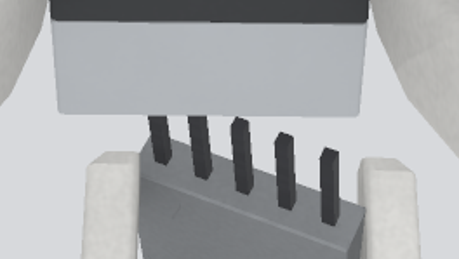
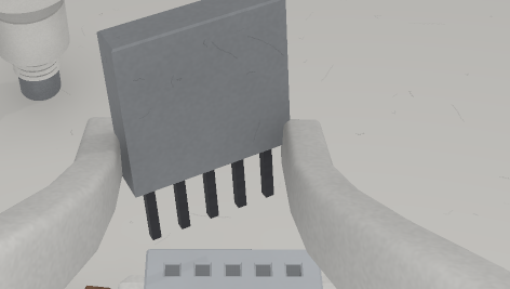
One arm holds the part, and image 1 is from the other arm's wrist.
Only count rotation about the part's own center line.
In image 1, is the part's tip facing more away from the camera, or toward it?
Toward
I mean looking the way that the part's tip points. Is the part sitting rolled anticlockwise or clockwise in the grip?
Anticlockwise
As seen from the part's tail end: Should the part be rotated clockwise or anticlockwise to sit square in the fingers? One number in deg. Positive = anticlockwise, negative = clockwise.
-25
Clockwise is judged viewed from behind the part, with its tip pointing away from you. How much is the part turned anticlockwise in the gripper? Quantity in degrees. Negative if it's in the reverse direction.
25
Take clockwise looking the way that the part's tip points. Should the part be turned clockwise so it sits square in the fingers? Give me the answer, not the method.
Yes
